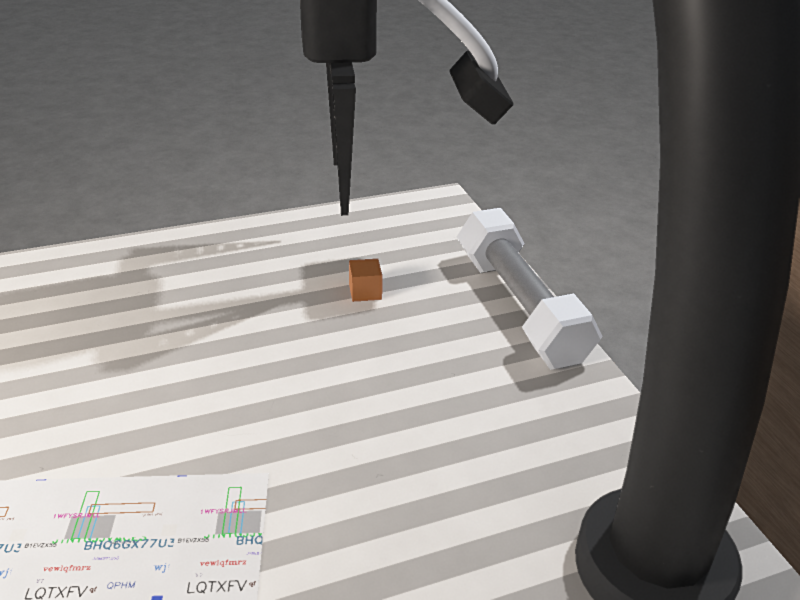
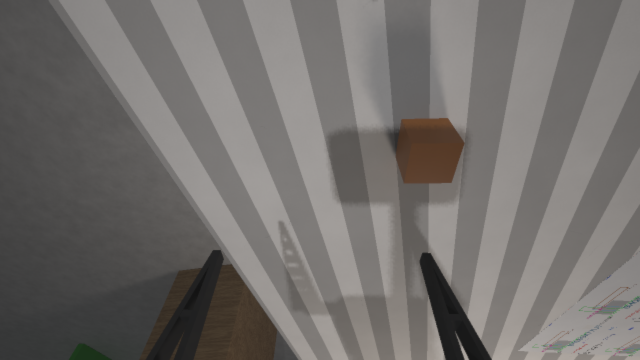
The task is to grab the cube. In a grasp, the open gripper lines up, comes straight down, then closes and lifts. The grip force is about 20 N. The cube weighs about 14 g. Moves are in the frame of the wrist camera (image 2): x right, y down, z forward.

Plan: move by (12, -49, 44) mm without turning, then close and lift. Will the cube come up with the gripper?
No

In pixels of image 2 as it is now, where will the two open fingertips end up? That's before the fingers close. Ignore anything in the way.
(269, 150) and (416, 150)

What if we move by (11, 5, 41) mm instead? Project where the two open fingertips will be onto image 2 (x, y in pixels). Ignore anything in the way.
(265, 245) and (414, 247)

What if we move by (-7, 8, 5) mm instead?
(210, 271) and (401, 273)
